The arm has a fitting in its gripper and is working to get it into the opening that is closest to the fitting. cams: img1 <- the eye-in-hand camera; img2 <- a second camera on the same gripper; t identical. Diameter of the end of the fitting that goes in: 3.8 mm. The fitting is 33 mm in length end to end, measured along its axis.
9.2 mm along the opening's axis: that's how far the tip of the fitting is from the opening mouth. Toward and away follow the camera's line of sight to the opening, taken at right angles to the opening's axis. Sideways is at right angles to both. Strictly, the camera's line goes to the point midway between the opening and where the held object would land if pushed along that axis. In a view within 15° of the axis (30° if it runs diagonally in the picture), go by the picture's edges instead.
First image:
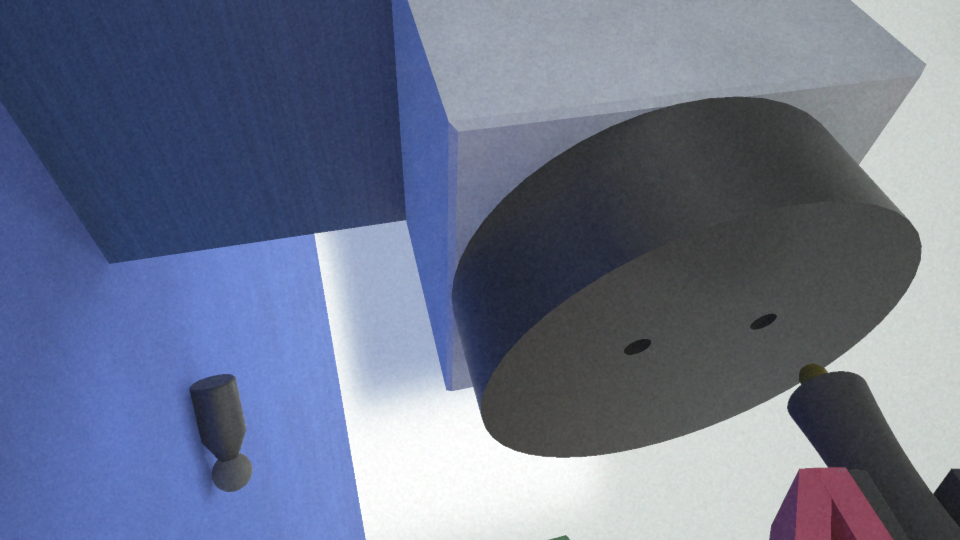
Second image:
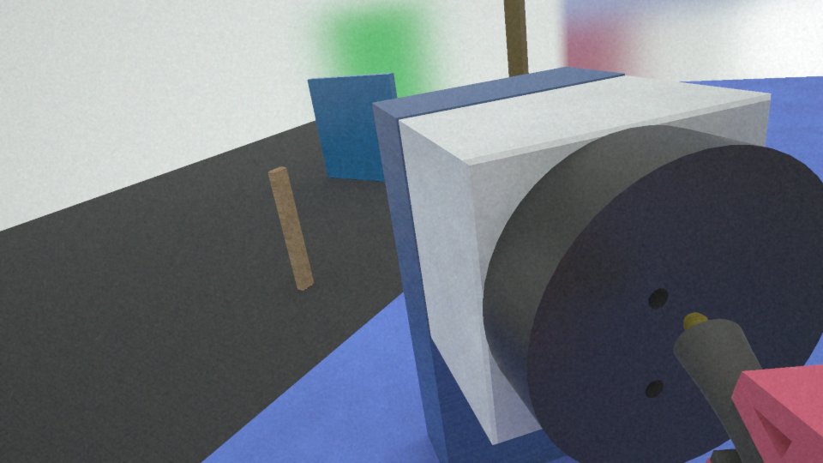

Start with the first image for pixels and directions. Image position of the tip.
(809, 370)
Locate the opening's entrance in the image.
(763, 321)
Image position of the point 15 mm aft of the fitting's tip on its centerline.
(866, 461)
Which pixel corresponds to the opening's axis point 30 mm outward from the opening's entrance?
(892, 527)
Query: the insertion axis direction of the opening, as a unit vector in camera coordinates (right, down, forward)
[-0.24, -0.76, 0.60]
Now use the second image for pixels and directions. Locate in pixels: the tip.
(692, 318)
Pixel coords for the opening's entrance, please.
(658, 298)
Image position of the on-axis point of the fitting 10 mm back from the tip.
(723, 367)
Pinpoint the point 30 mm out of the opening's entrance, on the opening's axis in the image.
(818, 406)
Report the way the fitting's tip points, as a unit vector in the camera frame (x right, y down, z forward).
[-0.02, -0.58, 0.81]
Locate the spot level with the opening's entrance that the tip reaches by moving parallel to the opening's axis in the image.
(654, 293)
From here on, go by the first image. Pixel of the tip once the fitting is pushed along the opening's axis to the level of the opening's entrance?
(774, 316)
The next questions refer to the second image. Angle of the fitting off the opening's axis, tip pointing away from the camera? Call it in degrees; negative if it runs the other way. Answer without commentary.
3
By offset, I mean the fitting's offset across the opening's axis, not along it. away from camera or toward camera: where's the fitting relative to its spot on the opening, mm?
toward camera, 2 mm
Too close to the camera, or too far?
Too close.
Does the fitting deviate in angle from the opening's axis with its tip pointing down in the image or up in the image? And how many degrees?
20° up
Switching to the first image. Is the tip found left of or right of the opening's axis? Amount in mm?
2 mm right
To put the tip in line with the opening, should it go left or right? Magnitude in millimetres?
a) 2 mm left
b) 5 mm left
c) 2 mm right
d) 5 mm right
a
